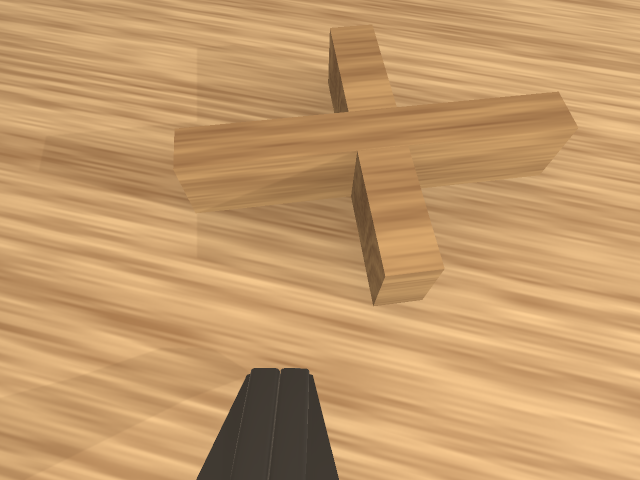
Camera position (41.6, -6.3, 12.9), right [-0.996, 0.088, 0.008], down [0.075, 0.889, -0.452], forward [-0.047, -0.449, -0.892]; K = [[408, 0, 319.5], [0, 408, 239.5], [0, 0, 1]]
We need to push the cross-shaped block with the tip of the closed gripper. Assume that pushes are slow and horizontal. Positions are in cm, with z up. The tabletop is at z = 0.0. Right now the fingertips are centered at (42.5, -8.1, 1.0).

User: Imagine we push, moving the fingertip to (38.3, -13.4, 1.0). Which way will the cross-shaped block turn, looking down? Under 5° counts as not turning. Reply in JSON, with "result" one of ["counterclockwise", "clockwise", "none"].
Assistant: {"result": "counterclockwise"}

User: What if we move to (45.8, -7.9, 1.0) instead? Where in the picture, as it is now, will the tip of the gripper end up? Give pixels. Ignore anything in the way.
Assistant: (157, 395)
